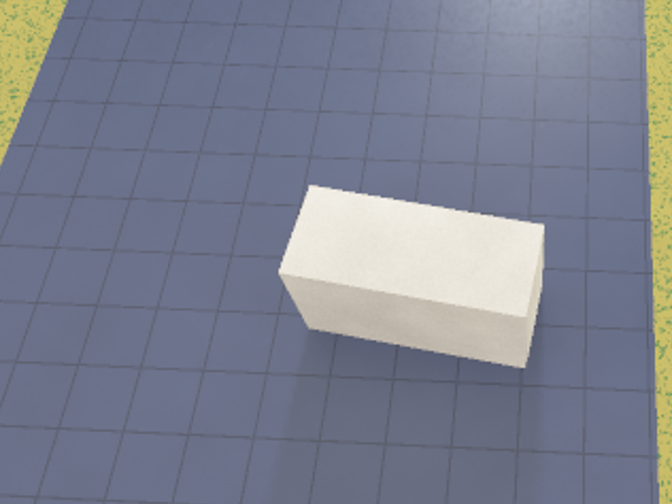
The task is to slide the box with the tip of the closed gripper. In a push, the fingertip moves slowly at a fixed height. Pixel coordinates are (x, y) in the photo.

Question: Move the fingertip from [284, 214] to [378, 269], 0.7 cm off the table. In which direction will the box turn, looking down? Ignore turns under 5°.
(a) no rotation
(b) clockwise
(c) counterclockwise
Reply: a
